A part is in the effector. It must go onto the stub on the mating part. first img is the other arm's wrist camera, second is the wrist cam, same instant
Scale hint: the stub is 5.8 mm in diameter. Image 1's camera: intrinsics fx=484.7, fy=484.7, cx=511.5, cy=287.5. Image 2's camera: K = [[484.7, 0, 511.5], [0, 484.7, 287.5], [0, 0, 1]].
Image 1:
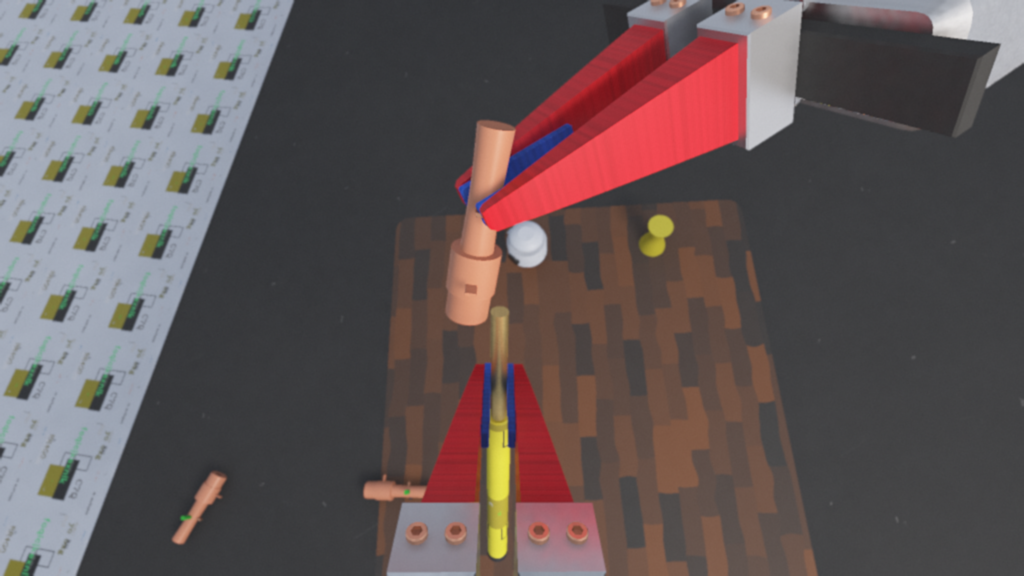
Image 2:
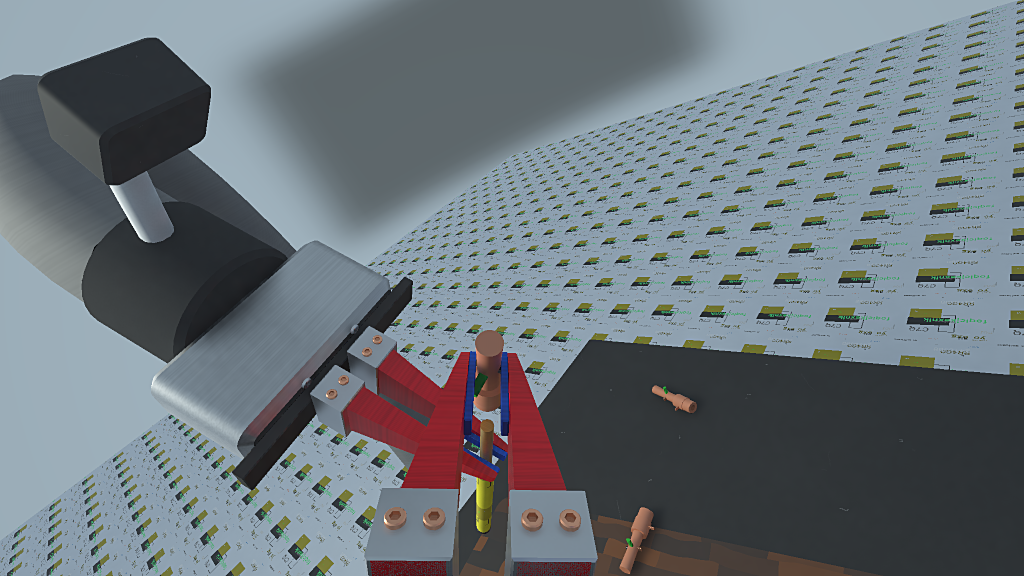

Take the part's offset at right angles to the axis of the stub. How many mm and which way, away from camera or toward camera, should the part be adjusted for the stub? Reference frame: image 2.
11.4 mm toward the camera.

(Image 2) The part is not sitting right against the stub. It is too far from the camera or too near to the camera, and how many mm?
Too far from the camera, by 11.4 mm.
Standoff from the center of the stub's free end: 3.1 mm
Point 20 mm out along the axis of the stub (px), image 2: (488, 402)
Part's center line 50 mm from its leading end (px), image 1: (492, 150)
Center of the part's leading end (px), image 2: (487, 397)
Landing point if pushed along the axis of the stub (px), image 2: (487, 400)

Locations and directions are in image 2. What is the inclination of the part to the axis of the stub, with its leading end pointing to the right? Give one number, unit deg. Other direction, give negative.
0
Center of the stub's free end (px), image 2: (487, 425)
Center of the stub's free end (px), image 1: (499, 311)
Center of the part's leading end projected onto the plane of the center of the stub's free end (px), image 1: (466, 321)

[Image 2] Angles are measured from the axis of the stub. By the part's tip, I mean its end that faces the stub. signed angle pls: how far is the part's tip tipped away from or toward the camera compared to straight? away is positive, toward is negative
+10°

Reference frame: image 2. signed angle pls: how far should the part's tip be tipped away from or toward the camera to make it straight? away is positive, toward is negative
-10°
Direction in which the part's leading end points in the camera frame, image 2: [-0.05, 0.51, 0.86]
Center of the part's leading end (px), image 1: (466, 313)
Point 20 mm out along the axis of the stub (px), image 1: (500, 257)
